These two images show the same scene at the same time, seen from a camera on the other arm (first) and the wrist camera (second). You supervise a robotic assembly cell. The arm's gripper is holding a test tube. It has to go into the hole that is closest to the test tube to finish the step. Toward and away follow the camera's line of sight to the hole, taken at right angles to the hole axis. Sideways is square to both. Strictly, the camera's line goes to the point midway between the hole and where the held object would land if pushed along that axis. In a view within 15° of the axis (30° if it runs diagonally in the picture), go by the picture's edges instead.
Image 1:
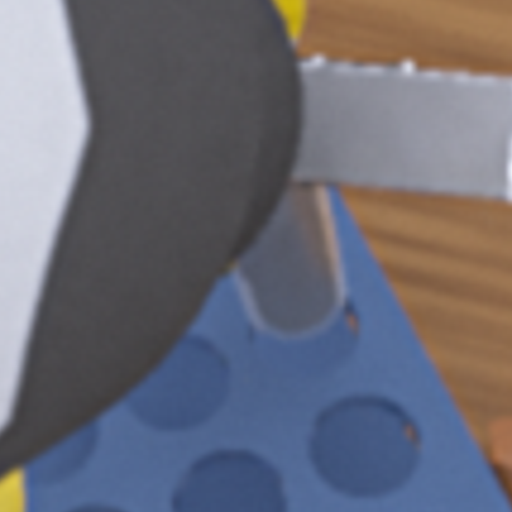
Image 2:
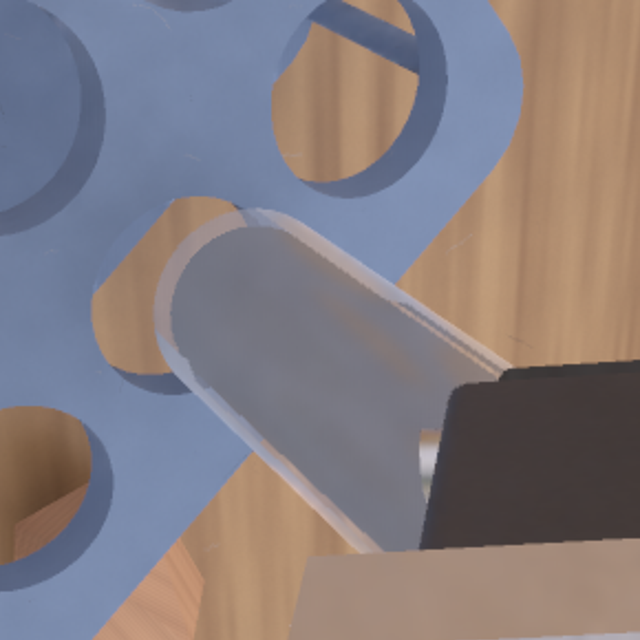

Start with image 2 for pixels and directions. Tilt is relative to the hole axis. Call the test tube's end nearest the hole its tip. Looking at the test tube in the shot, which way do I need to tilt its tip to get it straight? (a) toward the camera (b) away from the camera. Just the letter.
a
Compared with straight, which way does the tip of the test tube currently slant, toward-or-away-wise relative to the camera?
Away from the camera
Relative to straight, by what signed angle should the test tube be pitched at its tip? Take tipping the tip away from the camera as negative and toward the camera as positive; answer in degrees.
+7°
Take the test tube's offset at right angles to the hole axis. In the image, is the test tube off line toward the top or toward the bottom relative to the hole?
Toward the top
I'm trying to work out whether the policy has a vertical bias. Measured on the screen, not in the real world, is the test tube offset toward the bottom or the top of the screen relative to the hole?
Top
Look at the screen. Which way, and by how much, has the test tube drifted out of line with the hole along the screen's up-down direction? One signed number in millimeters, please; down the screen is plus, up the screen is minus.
-3.9 mm
